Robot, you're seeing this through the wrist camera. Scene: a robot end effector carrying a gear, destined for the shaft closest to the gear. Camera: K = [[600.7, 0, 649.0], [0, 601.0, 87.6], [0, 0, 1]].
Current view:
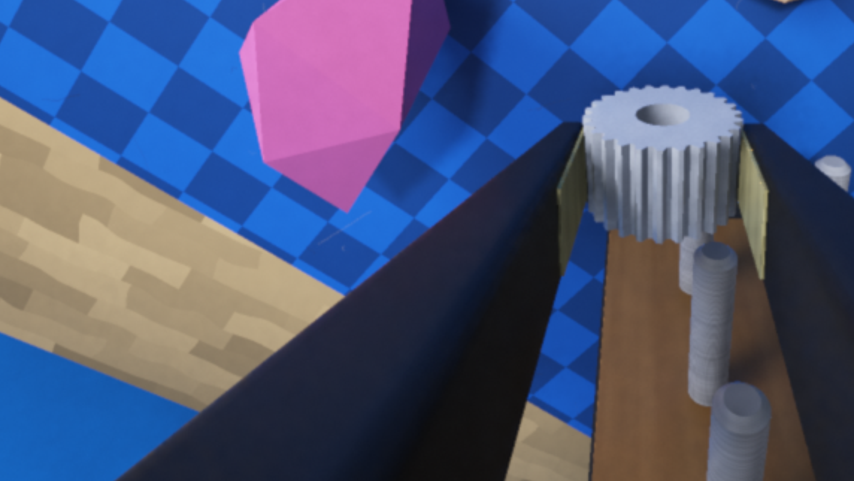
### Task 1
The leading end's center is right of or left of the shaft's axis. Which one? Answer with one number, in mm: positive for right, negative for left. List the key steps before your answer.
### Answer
Leading end at (662, 198), shaft at (715, 250)
Gap along the axis ≈ 14.3 mm
Pushed straight on, it lands at (661, 246)
Its miss has a component of 54.6 px left
Scale that way ≈ 4.03 px/mm
Offset = 54.6 / 4.03 = 13.5 mm
=> -13.5
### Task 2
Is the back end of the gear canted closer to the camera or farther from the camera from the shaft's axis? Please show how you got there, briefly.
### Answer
If it were straight, the gear would be seen about 55° from end-on
It's seen about 58° from end-on
Its back end leans 58 - 55 = 3° farther from the camera, so its leading end points closer to the camera
=> Farther
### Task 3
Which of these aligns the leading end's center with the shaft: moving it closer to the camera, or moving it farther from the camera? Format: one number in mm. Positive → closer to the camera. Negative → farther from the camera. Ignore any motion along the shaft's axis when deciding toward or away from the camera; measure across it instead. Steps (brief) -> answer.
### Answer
Leading end at (662, 198), shaft at (715, 250)
Gap along the axis ≈ 14.3 mm
Pushed straight on, it lands at (661, 246)
Its miss has a component of 1.4 px farther from the camera
Scale that way ≈ 2.63 px/mm
Offset = 1.4 / 2.63 = 0.5 mm
=> 0.5
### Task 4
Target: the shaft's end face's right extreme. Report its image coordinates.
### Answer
(729, 251)
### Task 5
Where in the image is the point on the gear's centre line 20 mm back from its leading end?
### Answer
(662, 122)
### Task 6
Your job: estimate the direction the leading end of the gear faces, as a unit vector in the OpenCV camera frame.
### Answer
[0.00, 0.93, 0.37]
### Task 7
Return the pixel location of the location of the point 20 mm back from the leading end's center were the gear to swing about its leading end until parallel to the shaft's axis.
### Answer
(663, 124)
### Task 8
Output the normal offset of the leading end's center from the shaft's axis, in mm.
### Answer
13.6 mm
